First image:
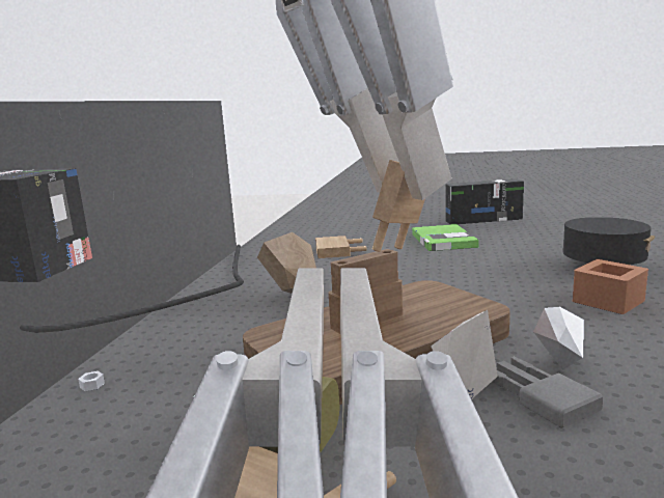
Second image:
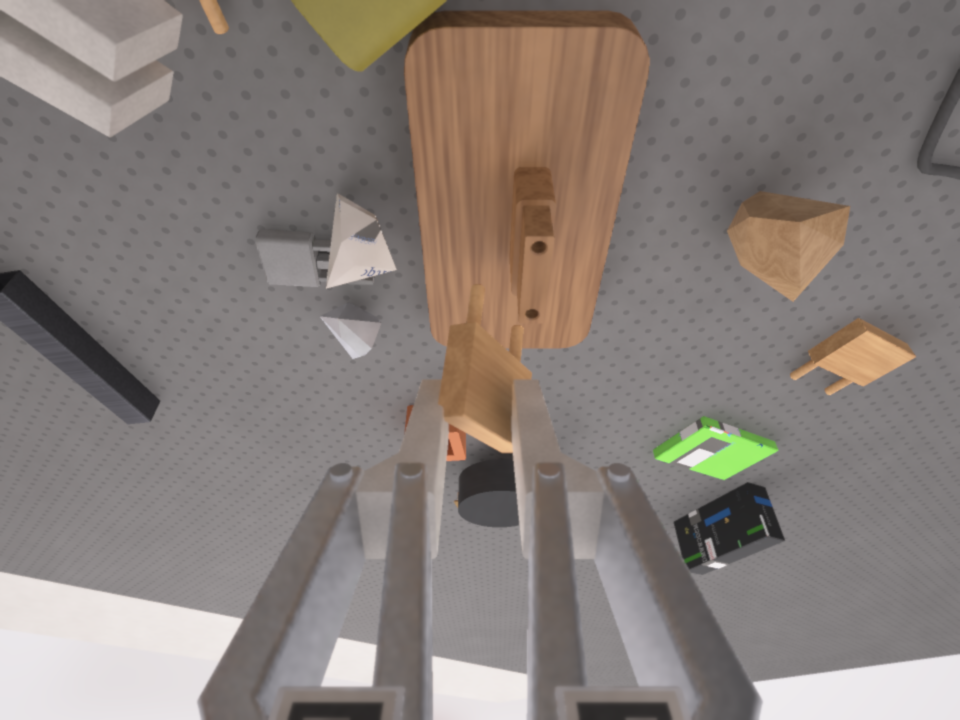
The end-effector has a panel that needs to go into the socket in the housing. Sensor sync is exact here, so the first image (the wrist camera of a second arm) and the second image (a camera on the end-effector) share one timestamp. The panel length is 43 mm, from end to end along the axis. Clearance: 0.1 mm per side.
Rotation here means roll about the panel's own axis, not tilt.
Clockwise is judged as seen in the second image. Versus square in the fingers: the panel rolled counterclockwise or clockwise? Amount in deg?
29° counterclockwise

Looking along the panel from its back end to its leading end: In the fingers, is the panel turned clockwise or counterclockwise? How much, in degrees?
29° counterclockwise

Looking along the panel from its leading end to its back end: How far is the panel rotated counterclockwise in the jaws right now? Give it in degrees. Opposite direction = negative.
-29

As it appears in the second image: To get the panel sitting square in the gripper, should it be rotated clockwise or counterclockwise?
clockwise
